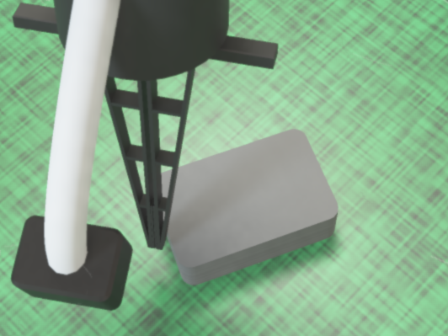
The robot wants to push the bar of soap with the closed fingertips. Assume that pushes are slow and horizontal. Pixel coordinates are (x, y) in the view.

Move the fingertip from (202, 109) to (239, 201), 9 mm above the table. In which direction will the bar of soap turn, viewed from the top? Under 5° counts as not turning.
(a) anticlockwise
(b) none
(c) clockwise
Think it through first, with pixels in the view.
In the view, it goes mostly down.
The center of mass is at (244, 205).
The push's line passes through the center of mass.
Pushing down, through the center of mass, slides it with almost no turn.
Answer: b
